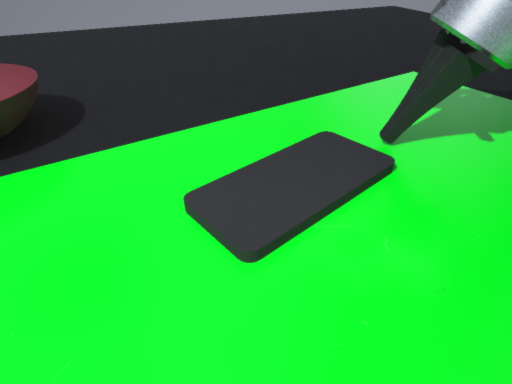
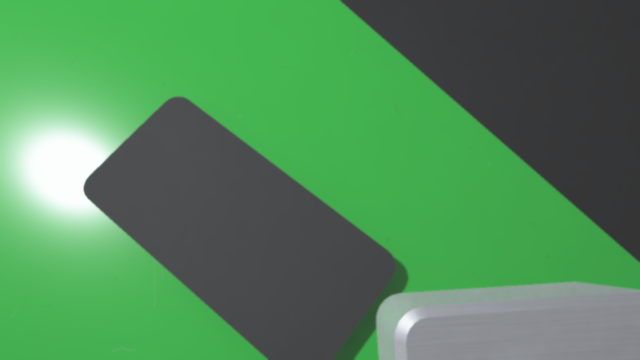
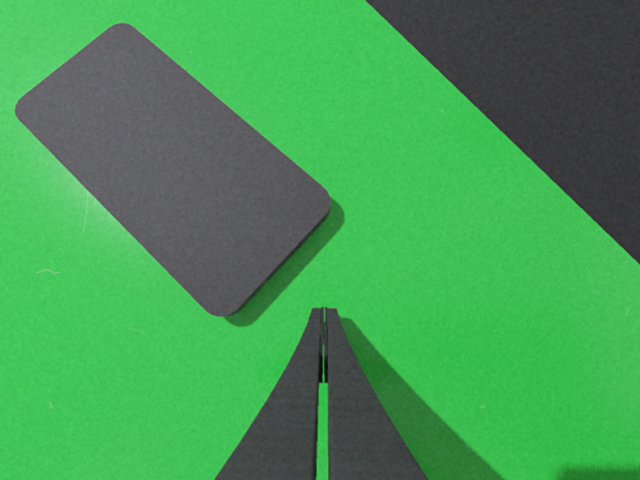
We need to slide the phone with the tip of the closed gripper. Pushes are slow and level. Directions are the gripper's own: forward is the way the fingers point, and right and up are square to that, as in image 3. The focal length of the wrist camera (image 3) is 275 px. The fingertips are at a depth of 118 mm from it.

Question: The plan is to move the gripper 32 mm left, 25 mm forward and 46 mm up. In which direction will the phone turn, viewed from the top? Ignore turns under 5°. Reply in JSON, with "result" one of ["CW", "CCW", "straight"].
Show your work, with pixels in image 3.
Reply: The push goes from (324, 318) to (256, 200).
In image 3, it goes mostly up.
The center of mass is at (170, 156).
The push's line passes right of the center of mass.
Pushing up, right of the center of mass, turns it counterclockwise.
Answer: {"result": "CCW"}

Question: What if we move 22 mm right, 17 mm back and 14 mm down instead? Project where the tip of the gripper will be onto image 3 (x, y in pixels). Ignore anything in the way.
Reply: (380, 374)
